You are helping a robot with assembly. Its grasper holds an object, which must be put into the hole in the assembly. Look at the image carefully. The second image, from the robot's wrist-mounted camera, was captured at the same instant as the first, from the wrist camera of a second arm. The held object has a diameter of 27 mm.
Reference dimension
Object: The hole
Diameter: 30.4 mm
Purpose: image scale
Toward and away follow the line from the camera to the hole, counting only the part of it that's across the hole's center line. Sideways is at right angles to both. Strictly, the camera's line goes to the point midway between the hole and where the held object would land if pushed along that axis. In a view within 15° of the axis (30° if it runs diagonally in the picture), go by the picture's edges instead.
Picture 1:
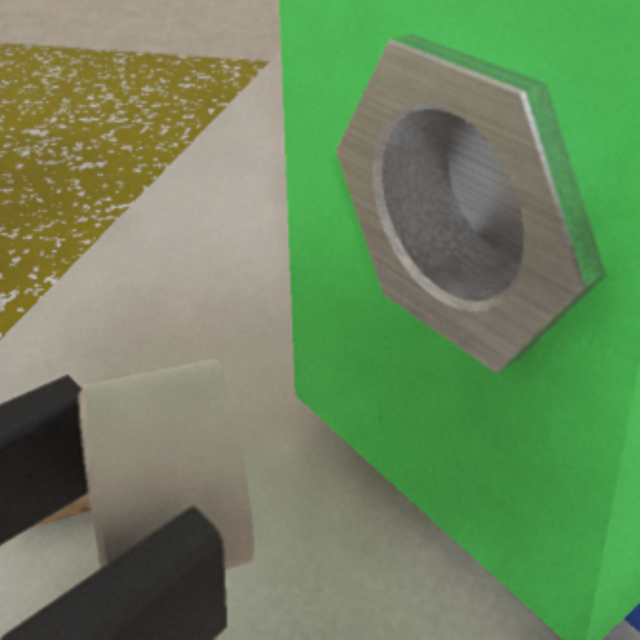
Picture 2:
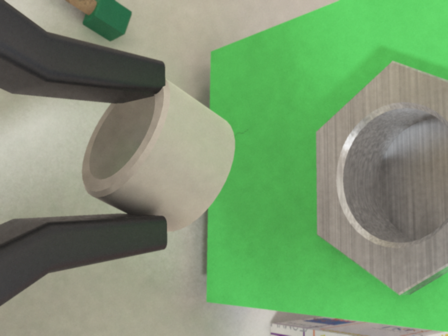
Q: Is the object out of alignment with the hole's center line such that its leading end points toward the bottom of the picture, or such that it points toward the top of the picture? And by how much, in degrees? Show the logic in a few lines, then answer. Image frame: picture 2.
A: Leading end at (188,172)
10 mm back along its center line: (152,150)
If it were straight, that would be at (149,167)
The difference has a component of 16.9 px toward the top of the picture
At about 4.96 px/mm, that's 16.9 / 4.96 = 3.4 mm
Its back end leans asin(3.4 / 10) = 20° that way, so its leading end points toward the bottom of the picture
So: Down, 20 degrees
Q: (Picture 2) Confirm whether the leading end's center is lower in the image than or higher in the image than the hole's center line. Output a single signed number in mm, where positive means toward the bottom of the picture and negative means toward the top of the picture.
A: 5.8
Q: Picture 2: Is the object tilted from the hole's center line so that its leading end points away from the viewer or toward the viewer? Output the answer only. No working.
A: Toward
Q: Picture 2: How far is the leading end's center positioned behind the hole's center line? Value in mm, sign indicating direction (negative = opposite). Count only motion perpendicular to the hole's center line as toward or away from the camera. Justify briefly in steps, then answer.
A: Picture 2: leading end at (188,172), hole at (394,174)
Picture 1: leading end at (231,458), hole at (441,209)
Let g be the gap along the axis, d the offset away from picture 2's camera, and s the offset downward in picture 2
s ≈ 5.8 mm
In picture 2 it looks 41.3 mm out along the axis: 0.55 g + 0.83 d - 0.03 s = 41.3
In picture 1 it looks 39.6 mm out along the axis: 0.78 g + 0.47 d - 0.4 s = 39.6
Solving: g = 39.3 mm, d = 23.9 mm
So: 23.9
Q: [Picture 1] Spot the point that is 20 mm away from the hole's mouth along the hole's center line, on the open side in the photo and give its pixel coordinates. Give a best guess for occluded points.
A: (335,254)
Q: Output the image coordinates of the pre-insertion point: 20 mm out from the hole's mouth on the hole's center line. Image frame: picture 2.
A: (338,165)
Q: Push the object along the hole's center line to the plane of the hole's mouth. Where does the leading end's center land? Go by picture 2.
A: (310,187)
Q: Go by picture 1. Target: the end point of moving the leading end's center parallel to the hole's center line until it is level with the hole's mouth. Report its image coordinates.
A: (439,344)
